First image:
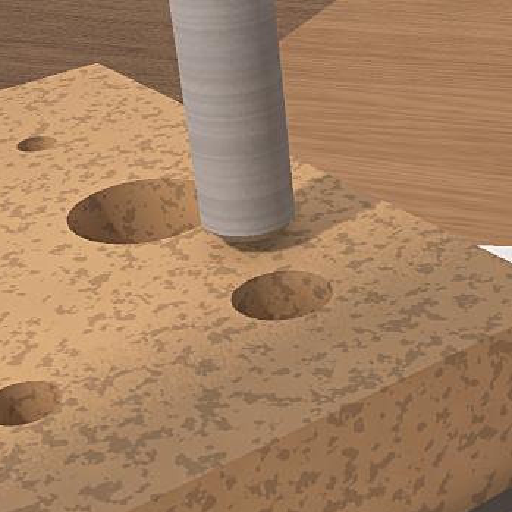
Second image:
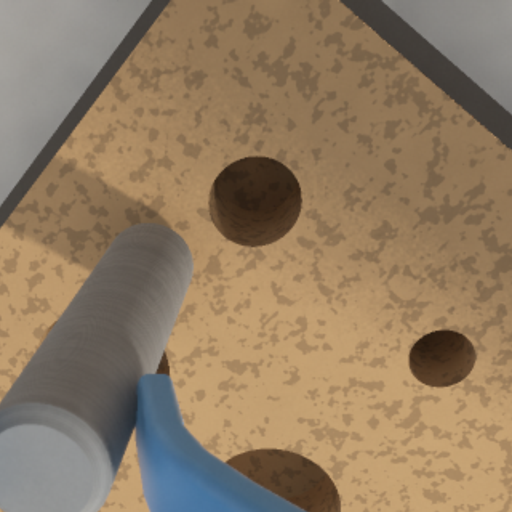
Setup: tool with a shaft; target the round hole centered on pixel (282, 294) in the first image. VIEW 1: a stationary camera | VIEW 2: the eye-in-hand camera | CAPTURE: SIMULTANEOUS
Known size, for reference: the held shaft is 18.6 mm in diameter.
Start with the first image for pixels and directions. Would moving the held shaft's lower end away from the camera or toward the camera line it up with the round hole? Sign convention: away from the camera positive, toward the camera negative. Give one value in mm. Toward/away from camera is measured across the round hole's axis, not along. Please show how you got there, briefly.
The first image: tip at (249, 226), round hole at (282, 294)
The second image: tip at (150, 263), round hole at (254, 202)
Let g be the gap along the axis, d the offset away from the first image's camera, and s the offset to the right in the first image
s ≈ -4.5 mm
In the first image it looks 14.1 mm out along the axis: 0.88 g + 0.47 d + 0.01 s = 14.1
In the second image it looks -20.3 mm across the axis (right is positive): -0.92 d - 0.39 s = -20.3
Solving: g = 3.3 mm, d = 24.0 mm
Answer: -24.0
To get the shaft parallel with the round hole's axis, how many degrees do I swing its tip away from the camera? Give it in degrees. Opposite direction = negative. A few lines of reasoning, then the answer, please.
Tip at (249, 226)
30 mm back along its center line: (231, 75)
If it were straight, that would be at (229, 76)
The difference has a component of 1.8 px away from the camera
At about 1.81 px/mm, that's 1.8 / 1.81 = 1.0 mm
Its rear end leans asin(1.0 / 30) = 2° that way, so its tip points toward the camera
Answer: +2
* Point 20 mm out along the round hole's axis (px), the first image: (269, 193)
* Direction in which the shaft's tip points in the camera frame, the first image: [0.05, 0.83, 0.55]
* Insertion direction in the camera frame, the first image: [0.06, 0.81, 0.58]
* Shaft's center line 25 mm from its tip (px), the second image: (129, 302)
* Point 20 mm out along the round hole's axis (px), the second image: (251, 228)
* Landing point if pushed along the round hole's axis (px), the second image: (152, 258)
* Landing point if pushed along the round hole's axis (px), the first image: (251, 240)
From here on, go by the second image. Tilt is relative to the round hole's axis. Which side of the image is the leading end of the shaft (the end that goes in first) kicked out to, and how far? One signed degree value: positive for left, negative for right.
-2°
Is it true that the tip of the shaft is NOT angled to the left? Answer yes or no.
yes
